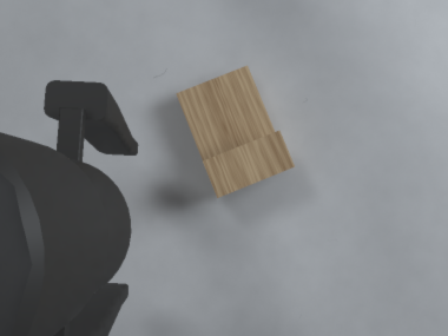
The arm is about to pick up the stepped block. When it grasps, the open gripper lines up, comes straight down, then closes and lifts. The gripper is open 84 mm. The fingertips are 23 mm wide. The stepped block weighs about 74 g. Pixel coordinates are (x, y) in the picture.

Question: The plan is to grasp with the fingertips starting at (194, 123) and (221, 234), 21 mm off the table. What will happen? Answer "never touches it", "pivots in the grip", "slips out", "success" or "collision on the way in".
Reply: success
